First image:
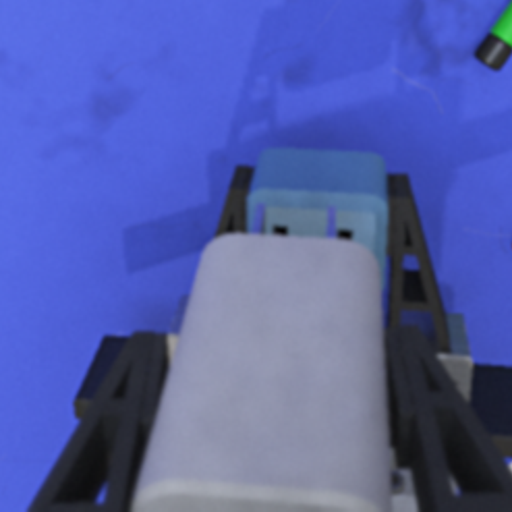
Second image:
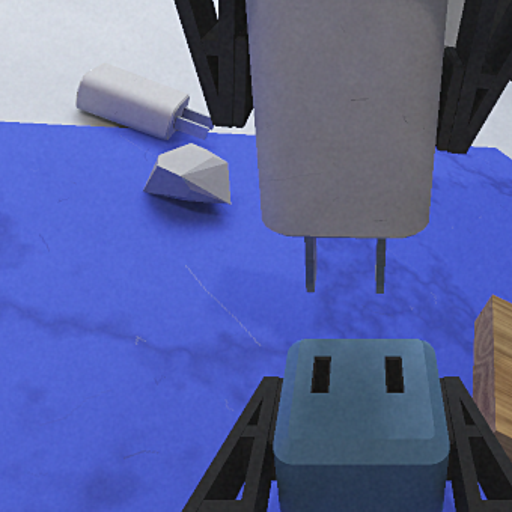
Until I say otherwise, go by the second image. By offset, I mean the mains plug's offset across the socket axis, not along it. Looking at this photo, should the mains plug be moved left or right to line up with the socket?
It should be moved right.

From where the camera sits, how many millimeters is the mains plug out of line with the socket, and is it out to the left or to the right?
2 mm, to the left

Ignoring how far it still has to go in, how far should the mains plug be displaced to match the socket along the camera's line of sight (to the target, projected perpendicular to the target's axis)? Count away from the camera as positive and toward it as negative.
-13 mm

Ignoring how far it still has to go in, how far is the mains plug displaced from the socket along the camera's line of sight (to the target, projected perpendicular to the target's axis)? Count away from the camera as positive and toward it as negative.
+13 mm

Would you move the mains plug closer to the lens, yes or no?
Yes
